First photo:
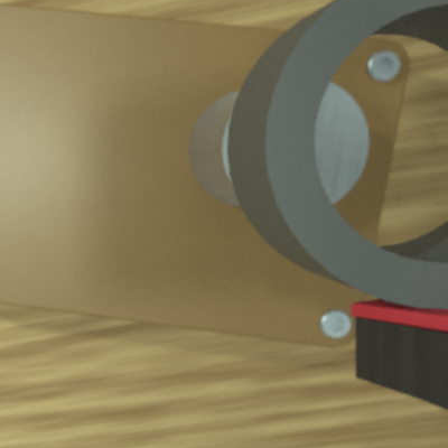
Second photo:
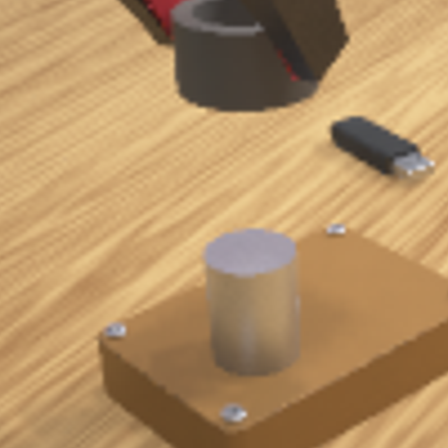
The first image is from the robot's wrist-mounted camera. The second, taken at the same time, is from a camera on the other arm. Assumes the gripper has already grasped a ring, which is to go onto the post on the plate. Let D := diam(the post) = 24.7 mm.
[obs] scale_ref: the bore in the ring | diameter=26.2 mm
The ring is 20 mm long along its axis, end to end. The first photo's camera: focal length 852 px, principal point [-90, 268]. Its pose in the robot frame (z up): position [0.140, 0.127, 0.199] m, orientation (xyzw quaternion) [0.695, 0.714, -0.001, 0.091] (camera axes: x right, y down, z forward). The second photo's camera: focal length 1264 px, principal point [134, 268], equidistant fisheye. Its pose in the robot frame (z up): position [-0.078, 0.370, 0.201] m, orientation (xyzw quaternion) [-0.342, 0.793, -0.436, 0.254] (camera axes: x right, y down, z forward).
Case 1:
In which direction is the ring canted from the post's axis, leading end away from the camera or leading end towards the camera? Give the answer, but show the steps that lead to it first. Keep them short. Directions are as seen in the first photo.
If it were straight, the ring would be seen about 21° from end-on
It's seen about 19° from end-on
Its back end leans 21 - 19 = 2° towards the camera, so its leading end points away from the camera
So: Away

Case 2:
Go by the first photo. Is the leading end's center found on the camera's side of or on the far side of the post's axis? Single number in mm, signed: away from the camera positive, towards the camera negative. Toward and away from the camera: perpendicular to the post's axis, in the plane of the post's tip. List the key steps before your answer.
The first photo: leading end at [377, 141], post at [294, 146]
The second photo: leading end at [248, 85], post at [249, 251]
Let g be the gap along the axis, d the offset away from the first photo's camera, and s the offset downward in the first photo
s ≈ 0.0 mm
In the first photo it looks 9.4 mm out along the axis: 0.29 g + 0.96 d = 9.4
In the second photo it looks 41.0 mm out along the axis: 0.87 g - 0.35 d + 0.33 s = 41.0
Solving: g = 45.5 mm, d = -4.0 mm
So: -4.0

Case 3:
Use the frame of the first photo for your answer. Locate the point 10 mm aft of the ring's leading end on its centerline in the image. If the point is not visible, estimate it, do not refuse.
[410, 138]

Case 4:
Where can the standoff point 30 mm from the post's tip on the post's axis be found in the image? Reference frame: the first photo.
[361, 142]

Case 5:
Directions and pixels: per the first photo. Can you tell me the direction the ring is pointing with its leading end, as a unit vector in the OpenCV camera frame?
[0.16, -0.11, 0.98]

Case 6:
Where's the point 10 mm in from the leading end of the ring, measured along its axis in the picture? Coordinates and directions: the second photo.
[246, 47]

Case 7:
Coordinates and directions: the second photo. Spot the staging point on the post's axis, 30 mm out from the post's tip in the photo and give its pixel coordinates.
[242, 147]

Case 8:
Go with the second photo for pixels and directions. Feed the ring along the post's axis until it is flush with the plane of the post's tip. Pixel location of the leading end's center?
[259, 245]

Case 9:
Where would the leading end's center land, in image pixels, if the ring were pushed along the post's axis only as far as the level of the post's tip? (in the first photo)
[272, 147]
